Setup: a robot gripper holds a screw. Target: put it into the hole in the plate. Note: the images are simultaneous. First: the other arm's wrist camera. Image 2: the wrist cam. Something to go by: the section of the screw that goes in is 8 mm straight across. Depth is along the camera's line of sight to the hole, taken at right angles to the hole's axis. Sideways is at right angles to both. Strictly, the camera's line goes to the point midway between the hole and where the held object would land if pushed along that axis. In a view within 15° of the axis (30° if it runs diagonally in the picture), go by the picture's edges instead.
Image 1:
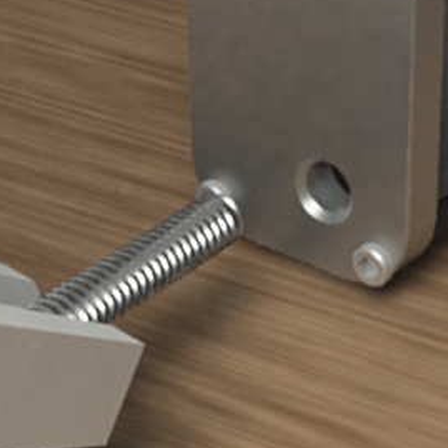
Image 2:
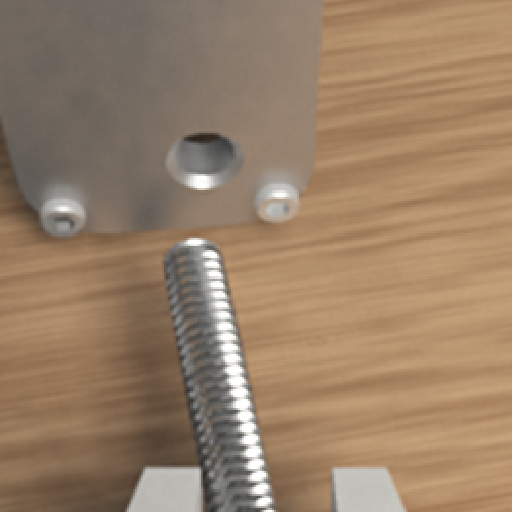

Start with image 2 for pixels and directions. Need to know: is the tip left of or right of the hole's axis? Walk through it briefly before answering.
Tip at [192, 257], hole at [205, 161]
Gap along the axis ≈ 19.8 mm
Pushed straight in, it lands at [184, 143]
Its miss has a component of 19.1 px left
Scale that way ≈ 7.28 px/mm
Offset = 19.1 / 7.28 = 2.6 mm
Answer: left

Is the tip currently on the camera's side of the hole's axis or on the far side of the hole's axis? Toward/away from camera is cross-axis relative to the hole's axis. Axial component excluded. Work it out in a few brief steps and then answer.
Image 2: tip at [192, 257], hole at [205, 161]
Image 1: tip at [221, 217], hole at [323, 190]
Let g be the gap along the axis, d the offset away from image 2's camera, and s the offset to the right in image 2
s ≈ -2.6 mm
In image 2 it looks 11.9 mm out along the axis: 0.73 g + 0.69 d + 0.01 s = 11.9
In image 1 it looks -4.4 mm across the axis (down is positive): 0.74 d + 0.67 s = -4.4
Solving: g = 19.7 mm, d = -3.6 mm
Answer: camera's side

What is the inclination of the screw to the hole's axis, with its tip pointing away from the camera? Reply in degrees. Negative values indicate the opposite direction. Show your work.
If it were straight, the screw would be seen about 51° from end-on
It's seen about 48° from end-on
Its back end leans 51 - 48 = 3° towards the camera, so its tip points away from the camera
Answer: 3

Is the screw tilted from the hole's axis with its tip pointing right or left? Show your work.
Tip at [192, 257]
30 mm back along its center line: [230, 452]
If it were straight, that would be at [207, 461]
The difference has a component of 24.4 px right
At about 8.68 px/mm, that's 24.4 / 8.68 = 2.8 mm
Its back end leans asin(2.8 / 30) = 5° that way, so its tip points left
Answer: left
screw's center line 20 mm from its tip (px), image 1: [132, 275]
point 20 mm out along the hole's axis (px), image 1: [235, 245]
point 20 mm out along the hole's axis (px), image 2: [214, 275]
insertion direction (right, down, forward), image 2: [-0.09, -0.86, 0.50]
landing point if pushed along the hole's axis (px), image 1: [309, 164]
